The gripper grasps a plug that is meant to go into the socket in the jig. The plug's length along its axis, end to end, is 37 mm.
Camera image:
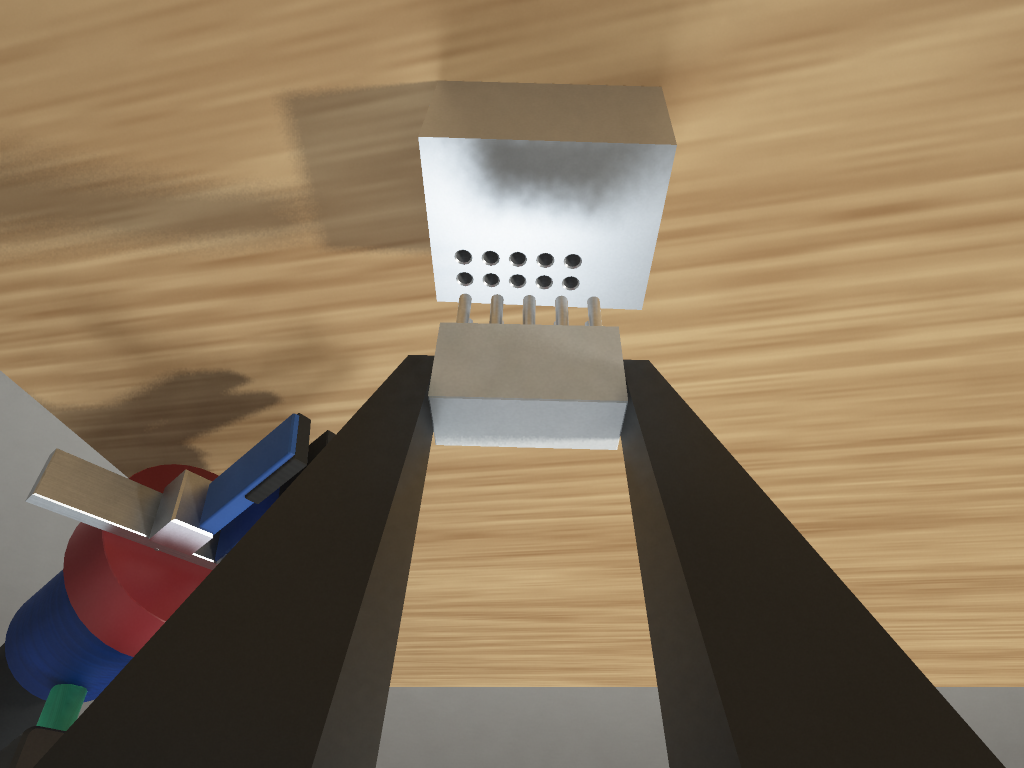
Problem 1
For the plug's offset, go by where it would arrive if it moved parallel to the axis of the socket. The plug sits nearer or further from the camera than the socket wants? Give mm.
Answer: Nearer, 8.5 mm.
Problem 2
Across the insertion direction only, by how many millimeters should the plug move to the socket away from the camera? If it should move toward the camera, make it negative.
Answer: +8.5 mm
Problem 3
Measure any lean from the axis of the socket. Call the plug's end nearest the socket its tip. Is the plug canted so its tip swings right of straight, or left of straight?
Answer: Left
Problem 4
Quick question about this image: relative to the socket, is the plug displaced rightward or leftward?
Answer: It's displaced rightward.
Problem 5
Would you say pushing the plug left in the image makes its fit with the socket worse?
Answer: No
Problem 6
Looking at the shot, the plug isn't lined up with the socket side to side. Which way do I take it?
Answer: Left
